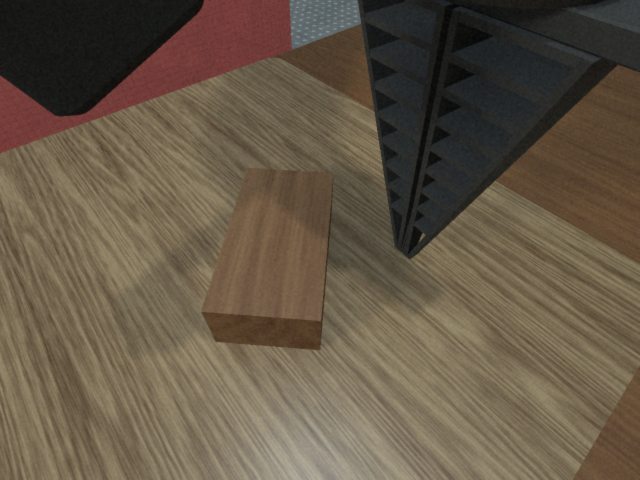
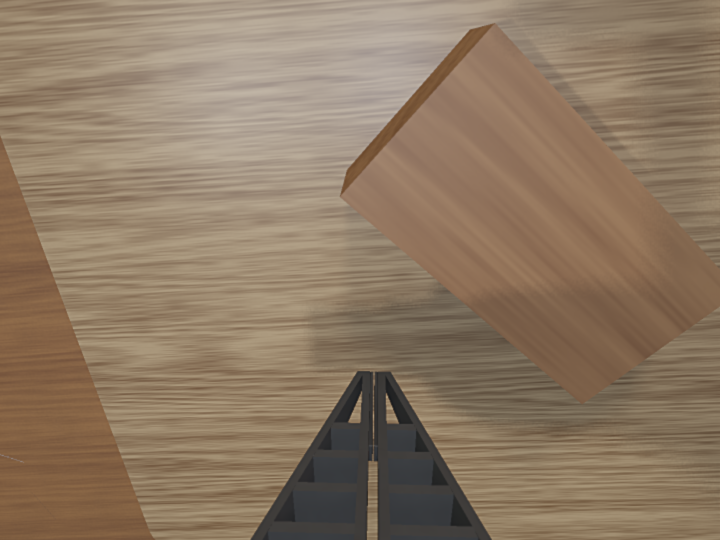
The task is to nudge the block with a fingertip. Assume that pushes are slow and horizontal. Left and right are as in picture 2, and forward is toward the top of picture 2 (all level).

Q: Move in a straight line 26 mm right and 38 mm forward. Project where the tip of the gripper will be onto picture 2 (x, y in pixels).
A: [483, 252]

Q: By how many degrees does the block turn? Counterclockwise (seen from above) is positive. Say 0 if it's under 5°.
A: -8
